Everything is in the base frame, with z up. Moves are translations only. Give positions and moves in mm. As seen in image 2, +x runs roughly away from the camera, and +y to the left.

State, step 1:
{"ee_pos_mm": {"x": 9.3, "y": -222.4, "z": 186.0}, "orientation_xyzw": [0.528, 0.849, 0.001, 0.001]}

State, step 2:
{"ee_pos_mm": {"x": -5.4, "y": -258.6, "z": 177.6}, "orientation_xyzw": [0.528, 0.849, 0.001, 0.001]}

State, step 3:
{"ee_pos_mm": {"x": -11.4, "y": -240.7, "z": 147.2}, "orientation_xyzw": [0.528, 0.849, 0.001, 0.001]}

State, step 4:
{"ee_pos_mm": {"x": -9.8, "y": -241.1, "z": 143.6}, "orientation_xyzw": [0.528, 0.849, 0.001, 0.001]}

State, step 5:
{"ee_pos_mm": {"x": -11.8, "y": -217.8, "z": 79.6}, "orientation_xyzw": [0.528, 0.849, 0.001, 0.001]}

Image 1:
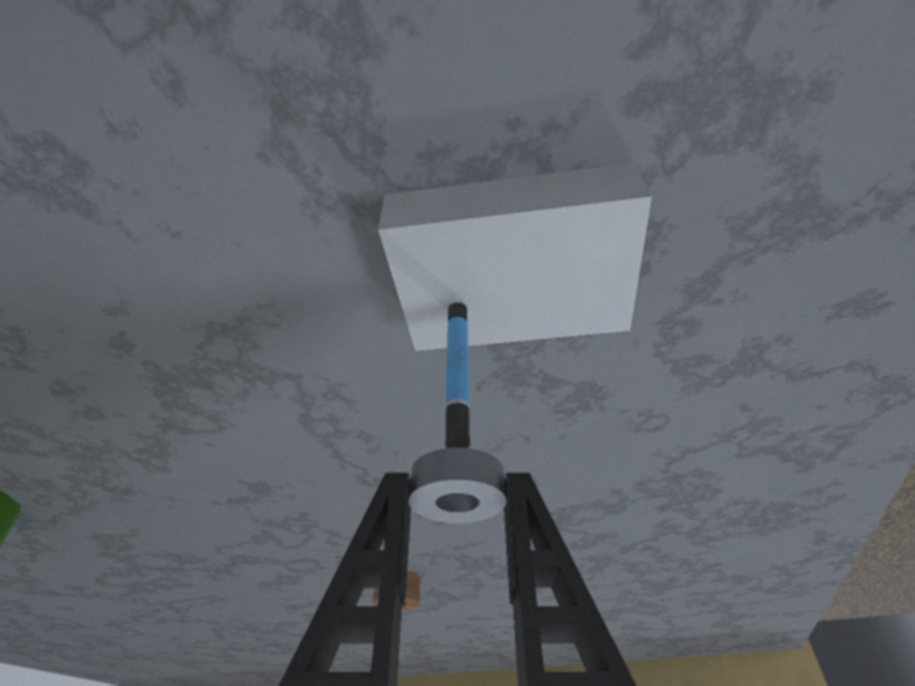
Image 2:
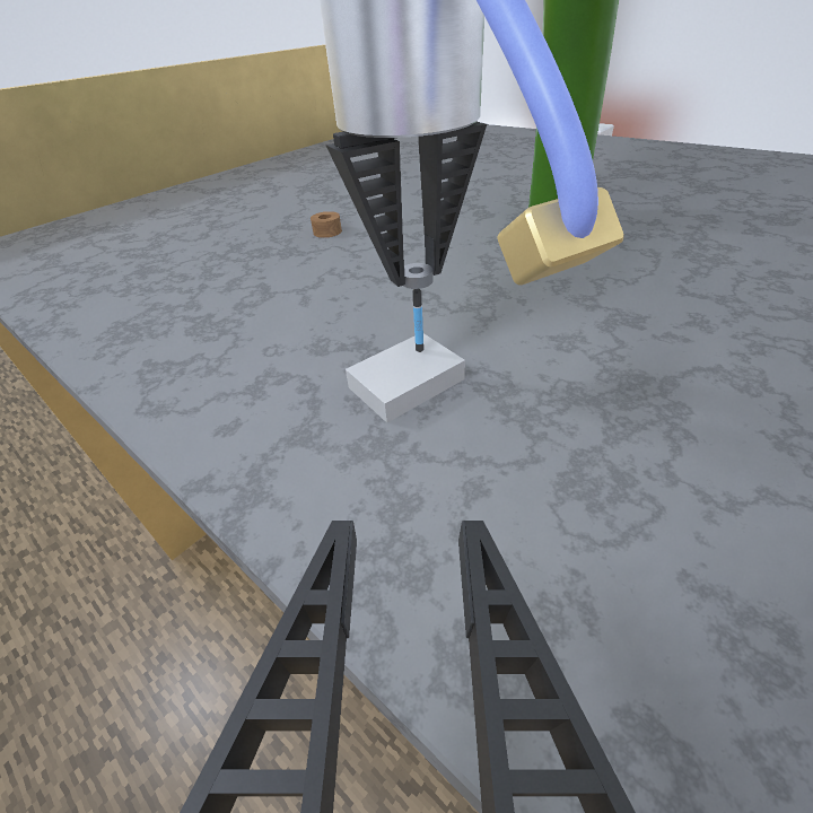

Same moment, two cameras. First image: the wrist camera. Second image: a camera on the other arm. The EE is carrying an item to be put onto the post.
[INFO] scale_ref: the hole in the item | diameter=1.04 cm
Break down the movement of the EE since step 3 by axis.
{"x": -0.4, "y": 22.9, "z": -67.6}
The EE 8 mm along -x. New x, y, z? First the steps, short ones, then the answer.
Now at {"x": -11.8, "y": -217.8, "z": 79.6}
Move by {"x": -8.0, "y": 0.0, "z": 0.0}
x: -11.8 - 8.0 = -19.8
y: -217.8 + 0.0 = -217.8
z: 79.6 + 0.0 = 79.6
=> {"x": -19.8, "y": -217.8, "z": 79.6}
